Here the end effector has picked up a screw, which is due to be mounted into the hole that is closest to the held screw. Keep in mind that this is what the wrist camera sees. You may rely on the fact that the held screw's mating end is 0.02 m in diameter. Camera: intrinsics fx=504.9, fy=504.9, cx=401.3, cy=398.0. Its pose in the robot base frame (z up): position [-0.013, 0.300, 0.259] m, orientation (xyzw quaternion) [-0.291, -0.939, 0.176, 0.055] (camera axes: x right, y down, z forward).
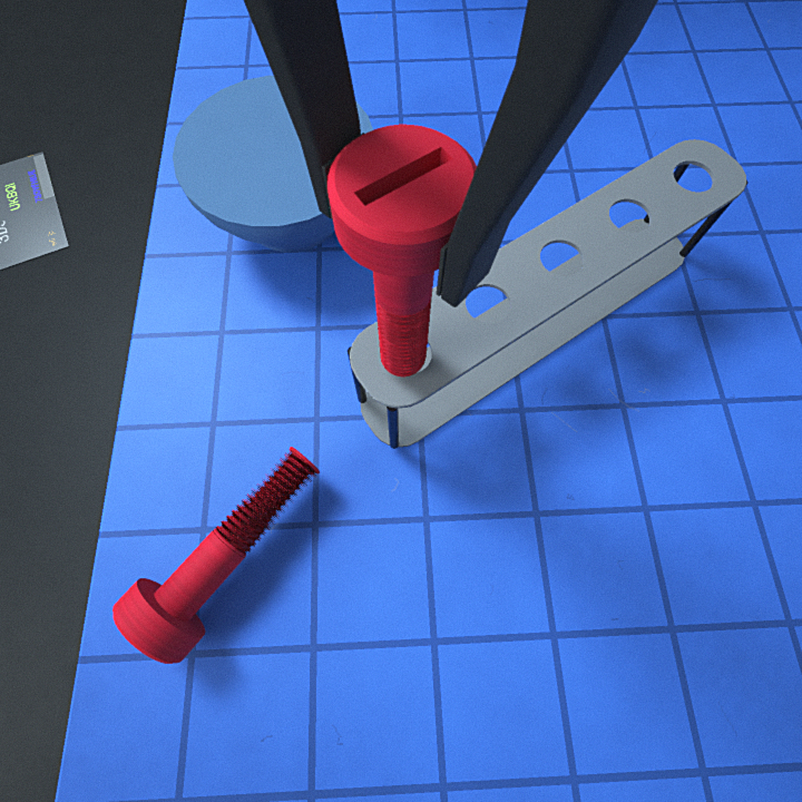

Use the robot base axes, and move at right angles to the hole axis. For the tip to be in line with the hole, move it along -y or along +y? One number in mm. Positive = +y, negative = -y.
-0.8
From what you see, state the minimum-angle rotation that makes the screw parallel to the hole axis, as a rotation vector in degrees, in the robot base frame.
[0, 0, 0]
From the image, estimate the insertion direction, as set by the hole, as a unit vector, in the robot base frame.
[0.00, 0.00, -1.00]
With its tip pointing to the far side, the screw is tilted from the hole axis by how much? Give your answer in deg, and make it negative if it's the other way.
0
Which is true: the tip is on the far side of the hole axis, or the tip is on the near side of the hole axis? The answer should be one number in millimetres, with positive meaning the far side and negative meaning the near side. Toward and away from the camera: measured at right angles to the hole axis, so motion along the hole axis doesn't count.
-2.6
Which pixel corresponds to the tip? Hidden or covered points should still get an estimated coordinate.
[403, 357]
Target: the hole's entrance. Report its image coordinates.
[408, 352]
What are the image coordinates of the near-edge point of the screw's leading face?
[402, 376]
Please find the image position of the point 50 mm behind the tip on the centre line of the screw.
[403, 292]
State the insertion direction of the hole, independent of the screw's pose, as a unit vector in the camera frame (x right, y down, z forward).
[0.00, 0.36, 0.93]
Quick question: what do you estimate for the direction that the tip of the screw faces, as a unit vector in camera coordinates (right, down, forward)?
[0.00, 0.36, 0.93]
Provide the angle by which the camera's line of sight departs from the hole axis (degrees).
26°
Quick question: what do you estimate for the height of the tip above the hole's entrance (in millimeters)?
1.0 mm
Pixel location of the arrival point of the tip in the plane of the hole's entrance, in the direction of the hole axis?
[403, 358]
